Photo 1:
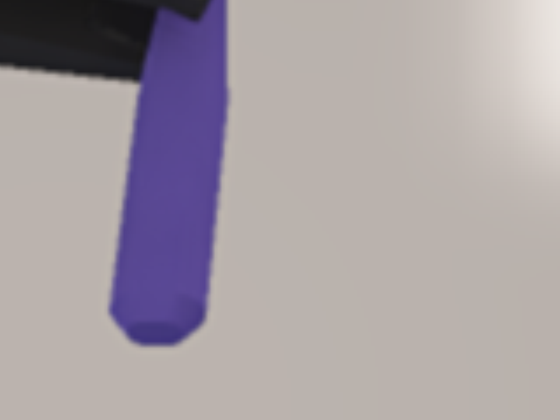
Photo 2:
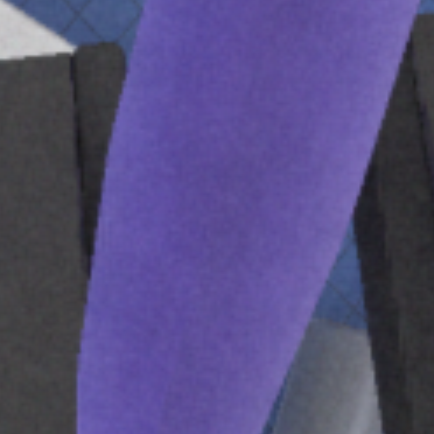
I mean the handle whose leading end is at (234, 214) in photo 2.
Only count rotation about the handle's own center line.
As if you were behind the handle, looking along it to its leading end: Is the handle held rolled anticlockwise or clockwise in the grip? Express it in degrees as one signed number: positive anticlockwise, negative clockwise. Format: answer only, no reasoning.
-22.2
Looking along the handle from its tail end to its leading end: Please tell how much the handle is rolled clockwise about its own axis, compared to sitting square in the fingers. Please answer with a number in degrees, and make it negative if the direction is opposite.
22.2
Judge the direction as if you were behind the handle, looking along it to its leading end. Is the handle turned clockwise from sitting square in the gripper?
yes
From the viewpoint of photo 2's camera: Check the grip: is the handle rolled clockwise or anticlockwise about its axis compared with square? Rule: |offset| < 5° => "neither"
clockwise
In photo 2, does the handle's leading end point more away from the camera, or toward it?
away
